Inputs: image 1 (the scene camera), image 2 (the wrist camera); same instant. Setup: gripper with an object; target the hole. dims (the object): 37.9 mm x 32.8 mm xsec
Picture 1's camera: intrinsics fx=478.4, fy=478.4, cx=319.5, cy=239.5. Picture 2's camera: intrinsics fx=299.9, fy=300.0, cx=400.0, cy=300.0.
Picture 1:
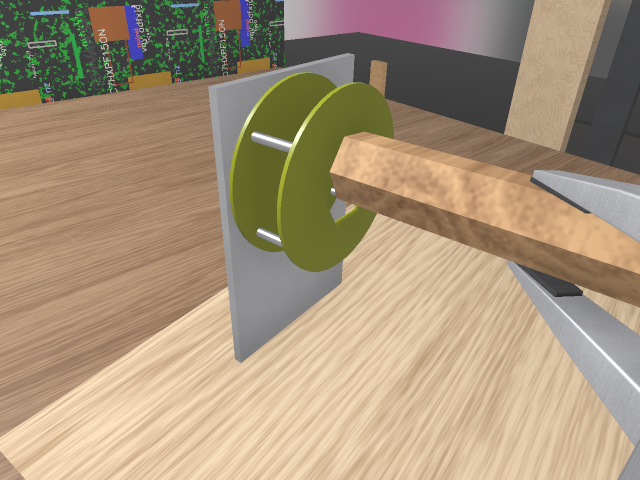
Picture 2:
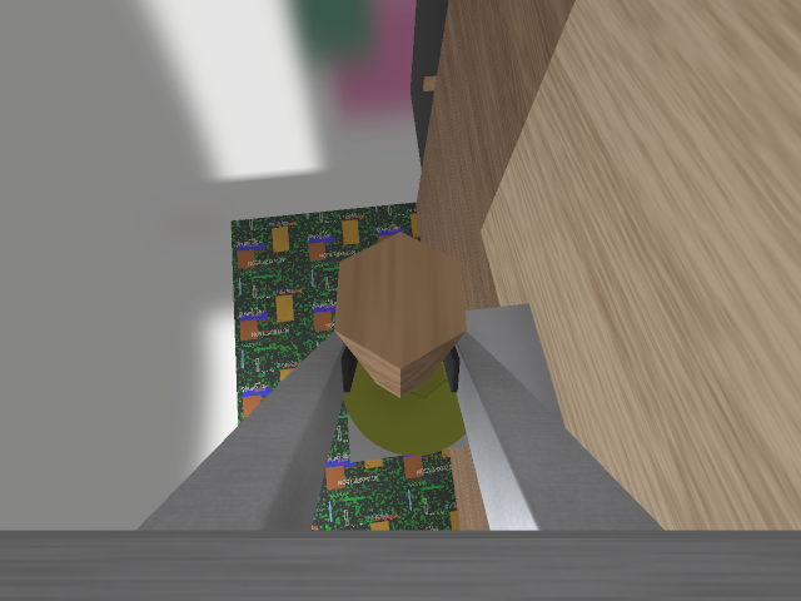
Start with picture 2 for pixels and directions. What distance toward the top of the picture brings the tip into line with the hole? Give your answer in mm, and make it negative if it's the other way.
1.1
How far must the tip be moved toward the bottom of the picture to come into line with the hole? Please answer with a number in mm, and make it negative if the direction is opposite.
-1.1
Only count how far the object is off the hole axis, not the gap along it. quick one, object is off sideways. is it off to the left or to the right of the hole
to the left
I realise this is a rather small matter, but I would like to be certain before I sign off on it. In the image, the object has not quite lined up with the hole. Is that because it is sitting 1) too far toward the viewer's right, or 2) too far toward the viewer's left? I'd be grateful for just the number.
2
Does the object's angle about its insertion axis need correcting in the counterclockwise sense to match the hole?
Yes.
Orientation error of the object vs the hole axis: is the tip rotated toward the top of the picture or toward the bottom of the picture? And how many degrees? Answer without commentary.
0°
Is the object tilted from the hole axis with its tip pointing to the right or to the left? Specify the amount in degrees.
0°
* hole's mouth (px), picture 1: (348, 189)
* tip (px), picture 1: (350, 165)
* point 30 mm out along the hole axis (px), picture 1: (397, 206)
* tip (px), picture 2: (400, 370)
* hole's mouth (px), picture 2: (420, 368)
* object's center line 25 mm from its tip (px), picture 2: (400, 364)
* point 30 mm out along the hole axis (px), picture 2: (423, 361)
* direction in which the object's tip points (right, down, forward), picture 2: [0.00, 0.35, 0.94]
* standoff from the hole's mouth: 0.2 mm
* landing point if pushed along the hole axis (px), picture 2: (400, 370)
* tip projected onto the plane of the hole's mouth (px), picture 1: (350, 165)
